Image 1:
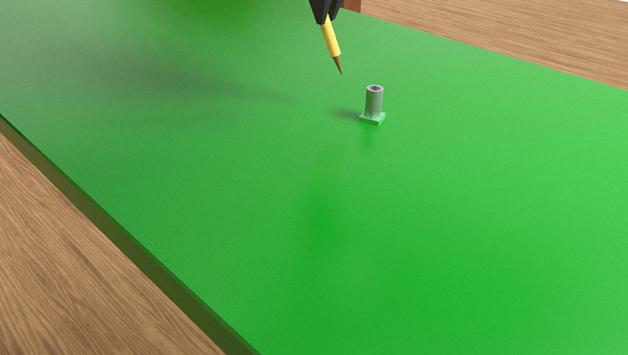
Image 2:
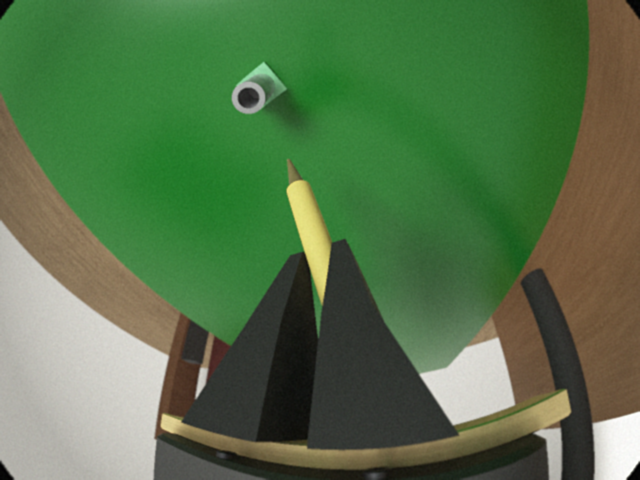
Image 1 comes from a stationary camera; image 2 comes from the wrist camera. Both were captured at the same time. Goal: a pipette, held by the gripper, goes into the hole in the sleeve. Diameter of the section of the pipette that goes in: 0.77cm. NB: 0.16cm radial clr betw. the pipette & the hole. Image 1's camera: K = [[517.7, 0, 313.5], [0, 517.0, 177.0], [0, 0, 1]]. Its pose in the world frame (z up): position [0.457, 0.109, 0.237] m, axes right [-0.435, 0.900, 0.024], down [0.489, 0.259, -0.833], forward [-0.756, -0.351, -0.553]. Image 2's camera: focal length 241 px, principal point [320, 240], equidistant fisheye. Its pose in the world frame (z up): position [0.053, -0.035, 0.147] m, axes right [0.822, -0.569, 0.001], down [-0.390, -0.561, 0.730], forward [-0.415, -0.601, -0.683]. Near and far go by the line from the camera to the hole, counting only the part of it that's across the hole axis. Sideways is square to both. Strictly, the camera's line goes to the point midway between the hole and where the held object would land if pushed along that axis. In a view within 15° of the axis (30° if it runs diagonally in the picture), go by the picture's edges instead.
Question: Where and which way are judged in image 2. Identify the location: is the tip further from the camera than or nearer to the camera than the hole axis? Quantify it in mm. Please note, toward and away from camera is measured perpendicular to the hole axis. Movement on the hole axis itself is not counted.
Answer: 18.8 mm further
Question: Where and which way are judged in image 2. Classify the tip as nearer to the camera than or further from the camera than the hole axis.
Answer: Further
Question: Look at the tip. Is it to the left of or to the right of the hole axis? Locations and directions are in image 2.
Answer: Right
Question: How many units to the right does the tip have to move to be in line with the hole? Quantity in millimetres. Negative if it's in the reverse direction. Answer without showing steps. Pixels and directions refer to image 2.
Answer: -31.7
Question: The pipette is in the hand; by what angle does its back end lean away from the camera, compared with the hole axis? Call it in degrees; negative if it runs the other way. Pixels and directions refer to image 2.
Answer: 1
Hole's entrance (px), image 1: [375, 88]
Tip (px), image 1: [342, 74]
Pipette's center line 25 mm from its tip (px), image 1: [334, 51]
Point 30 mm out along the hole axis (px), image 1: [377, 58]
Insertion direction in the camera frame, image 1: [-0.02, 0.83, 0.55]
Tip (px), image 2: [288, 159]
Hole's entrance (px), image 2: [248, 98]
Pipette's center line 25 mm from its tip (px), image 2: [300, 194]
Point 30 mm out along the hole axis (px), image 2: [227, 117]
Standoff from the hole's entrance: 5.2 mm
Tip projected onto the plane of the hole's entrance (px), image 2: [289, 155]
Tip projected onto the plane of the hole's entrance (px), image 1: [341, 79]
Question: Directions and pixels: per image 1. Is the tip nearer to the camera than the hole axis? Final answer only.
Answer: No
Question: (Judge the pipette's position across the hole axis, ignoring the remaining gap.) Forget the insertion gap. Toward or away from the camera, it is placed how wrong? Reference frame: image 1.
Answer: Too far away from the camera
